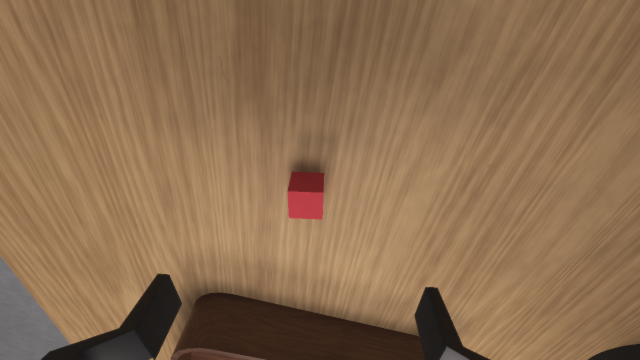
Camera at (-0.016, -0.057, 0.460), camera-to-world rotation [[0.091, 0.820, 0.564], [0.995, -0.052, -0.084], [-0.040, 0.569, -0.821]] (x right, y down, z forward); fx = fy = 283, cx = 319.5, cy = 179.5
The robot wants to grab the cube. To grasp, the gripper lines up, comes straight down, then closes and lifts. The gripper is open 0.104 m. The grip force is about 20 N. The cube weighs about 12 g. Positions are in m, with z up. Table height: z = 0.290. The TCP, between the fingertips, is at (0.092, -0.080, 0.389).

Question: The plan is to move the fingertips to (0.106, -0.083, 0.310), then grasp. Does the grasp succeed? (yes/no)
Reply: yes

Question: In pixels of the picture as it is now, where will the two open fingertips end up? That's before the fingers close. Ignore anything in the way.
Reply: (232, 199) and (383, 206)

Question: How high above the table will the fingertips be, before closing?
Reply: 0.020 m

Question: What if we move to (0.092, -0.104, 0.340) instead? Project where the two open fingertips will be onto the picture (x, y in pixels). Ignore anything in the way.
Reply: (174, 215) and (353, 223)

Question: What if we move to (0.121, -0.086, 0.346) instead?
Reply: (216, 256) and (386, 264)

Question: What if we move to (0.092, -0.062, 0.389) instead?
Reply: (215, 288) and (461, 301)
